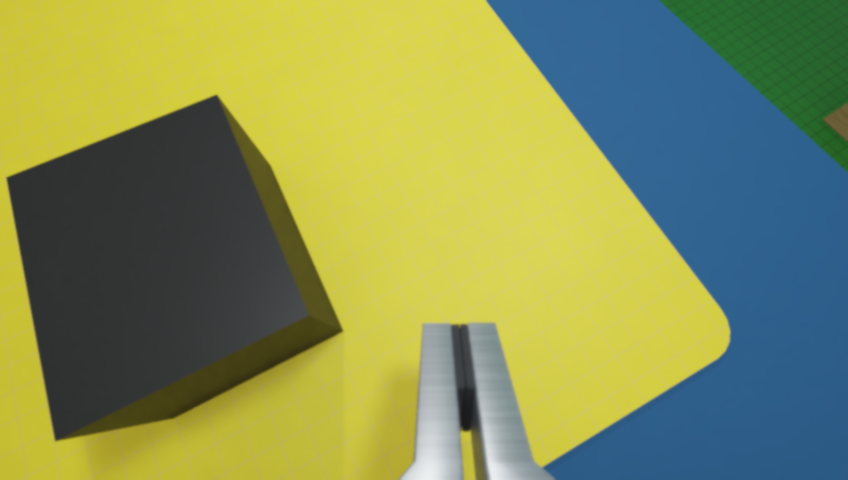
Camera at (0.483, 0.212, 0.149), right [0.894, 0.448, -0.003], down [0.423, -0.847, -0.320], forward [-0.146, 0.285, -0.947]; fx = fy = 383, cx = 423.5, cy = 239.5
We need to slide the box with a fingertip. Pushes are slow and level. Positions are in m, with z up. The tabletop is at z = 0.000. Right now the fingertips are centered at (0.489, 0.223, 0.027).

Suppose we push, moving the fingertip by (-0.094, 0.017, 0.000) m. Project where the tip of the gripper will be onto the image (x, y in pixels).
(238, 179)

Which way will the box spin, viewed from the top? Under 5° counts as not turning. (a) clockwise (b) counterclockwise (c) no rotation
b

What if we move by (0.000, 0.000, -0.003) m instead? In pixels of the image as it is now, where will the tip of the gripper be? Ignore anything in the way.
(456, 347)

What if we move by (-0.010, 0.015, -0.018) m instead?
(447, 299)

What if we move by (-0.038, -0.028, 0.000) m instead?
(302, 374)
